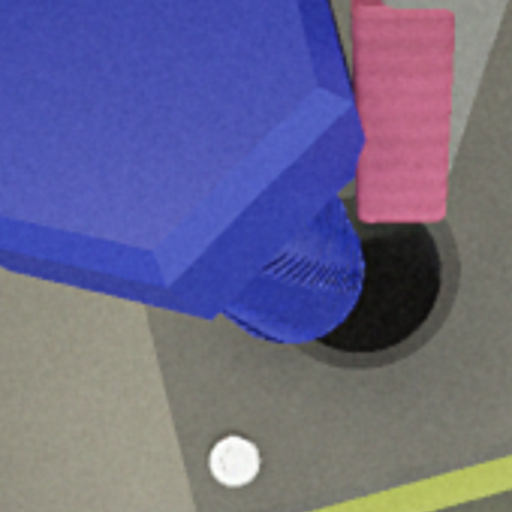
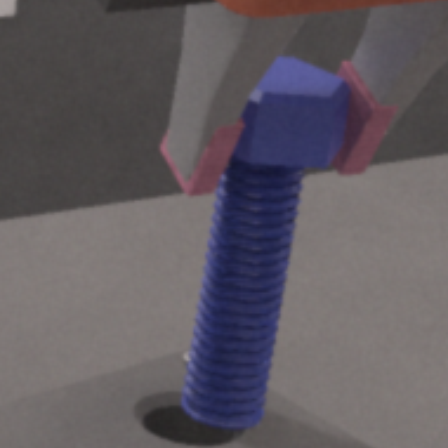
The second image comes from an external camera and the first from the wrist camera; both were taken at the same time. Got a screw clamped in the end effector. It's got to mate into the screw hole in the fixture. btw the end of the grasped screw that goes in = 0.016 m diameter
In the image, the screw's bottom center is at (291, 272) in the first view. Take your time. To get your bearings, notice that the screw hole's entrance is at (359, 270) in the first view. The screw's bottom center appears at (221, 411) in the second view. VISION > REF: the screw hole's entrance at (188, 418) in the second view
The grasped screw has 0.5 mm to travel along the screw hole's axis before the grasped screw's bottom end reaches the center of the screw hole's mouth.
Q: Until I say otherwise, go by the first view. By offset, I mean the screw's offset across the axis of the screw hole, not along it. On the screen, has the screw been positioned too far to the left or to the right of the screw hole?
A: It has been positioned too far to the left.
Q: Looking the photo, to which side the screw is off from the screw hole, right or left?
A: Left
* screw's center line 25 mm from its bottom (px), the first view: (248, 218)
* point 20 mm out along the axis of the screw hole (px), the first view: (346, 227)
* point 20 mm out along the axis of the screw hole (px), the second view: (200, 323)
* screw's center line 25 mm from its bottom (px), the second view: (241, 292)
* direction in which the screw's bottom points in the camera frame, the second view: [-0.10, 0.96, 0.26]
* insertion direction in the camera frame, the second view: [-0.06, 0.96, 0.27]
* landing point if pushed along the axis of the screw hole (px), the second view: (221, 413)
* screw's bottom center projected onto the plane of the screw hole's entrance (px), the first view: (292, 273)
